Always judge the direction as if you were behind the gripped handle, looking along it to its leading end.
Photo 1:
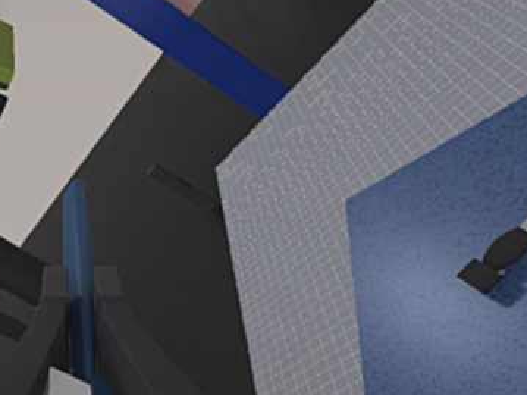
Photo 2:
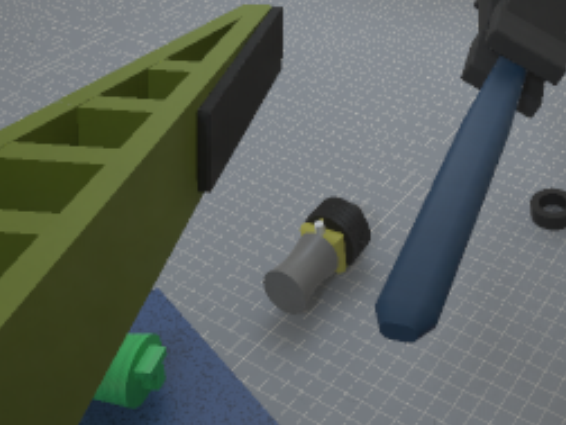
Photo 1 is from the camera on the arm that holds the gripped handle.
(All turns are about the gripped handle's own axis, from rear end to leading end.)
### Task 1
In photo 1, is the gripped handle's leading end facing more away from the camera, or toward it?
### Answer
away

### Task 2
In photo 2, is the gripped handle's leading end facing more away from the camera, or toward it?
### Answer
toward

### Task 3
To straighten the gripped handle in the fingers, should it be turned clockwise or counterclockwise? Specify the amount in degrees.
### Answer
counterclockwise, 31.8°

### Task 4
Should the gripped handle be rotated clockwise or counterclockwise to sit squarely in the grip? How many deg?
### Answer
counterclockwise, 31.8°
